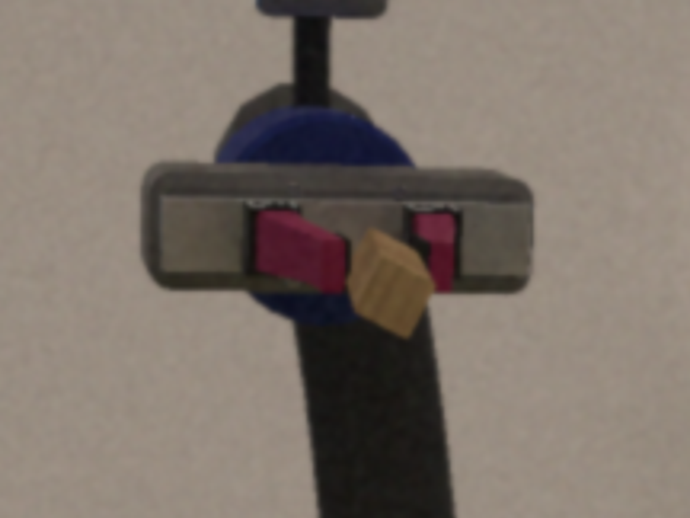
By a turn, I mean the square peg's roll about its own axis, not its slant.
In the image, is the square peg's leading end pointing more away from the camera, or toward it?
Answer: toward

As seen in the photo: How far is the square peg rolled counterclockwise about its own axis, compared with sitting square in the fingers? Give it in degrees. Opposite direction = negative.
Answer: -27
